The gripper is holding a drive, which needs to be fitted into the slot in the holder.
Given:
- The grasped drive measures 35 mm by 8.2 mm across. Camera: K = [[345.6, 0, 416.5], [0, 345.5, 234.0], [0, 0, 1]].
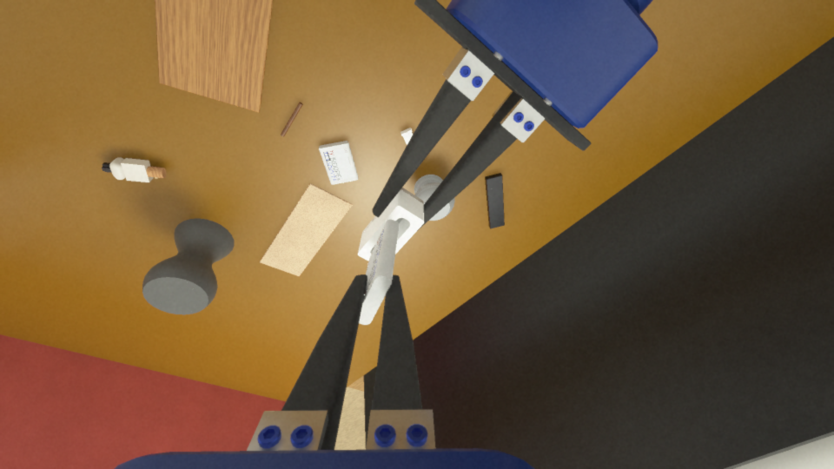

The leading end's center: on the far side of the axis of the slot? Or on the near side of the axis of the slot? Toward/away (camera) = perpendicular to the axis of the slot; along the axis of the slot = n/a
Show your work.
Leading end at (383, 242), slot at (389, 238)
Gap along the axis ≈ 6.7 mm
Pushed straight in, it lands at (384, 235)
Its miss has a component of 2.4 px to the near side
Scale that way ≈ 1.29 px/mm
Offset = 2.4 / 1.29 = 1.9 mm
Final answer: Near side

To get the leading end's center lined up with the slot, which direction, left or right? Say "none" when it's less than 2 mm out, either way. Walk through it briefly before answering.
Leading end at (383, 242), slot at (389, 238)
Gap along the axis ≈ 6.7 mm
Pushed straight in, it lands at (384, 235)
Its miss has a component of 5.4 px left
Scale that way ≈ 1.62 px/mm
Offset = 5.4 / 1.62 = 3.3 mm
Final answer: Right

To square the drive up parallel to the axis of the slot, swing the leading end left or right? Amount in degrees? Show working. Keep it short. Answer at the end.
Leading end at (383, 242)
30 mm back along its center line: (377, 275)
If it were straight, that would be at (379, 276)
The difference has a component of 2.0 px left
At about 1.89 px/mm, that's 2.0 / 1.89 = 1.1 mm
Its tail end leans asin(1.1 / 30) = 2° that way, so its leading end points right
Final answer: 2° left

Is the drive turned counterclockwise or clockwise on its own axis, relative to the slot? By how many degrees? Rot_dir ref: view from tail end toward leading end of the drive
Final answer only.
13° counterclockwise

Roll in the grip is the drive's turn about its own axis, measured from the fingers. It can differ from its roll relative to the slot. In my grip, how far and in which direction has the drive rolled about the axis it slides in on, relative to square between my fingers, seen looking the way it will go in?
22° clockwise

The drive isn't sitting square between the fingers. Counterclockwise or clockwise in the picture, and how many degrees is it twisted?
Clockwise, 22°

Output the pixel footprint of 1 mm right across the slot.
1.6

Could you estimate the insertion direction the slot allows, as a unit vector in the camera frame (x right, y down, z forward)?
[0.00, -0.59, 0.81]

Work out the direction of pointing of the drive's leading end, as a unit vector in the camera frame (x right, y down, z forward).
[0.03, -0.56, 0.83]

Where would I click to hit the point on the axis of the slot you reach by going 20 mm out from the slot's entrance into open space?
(387, 259)

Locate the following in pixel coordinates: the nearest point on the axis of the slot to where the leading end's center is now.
(389, 245)
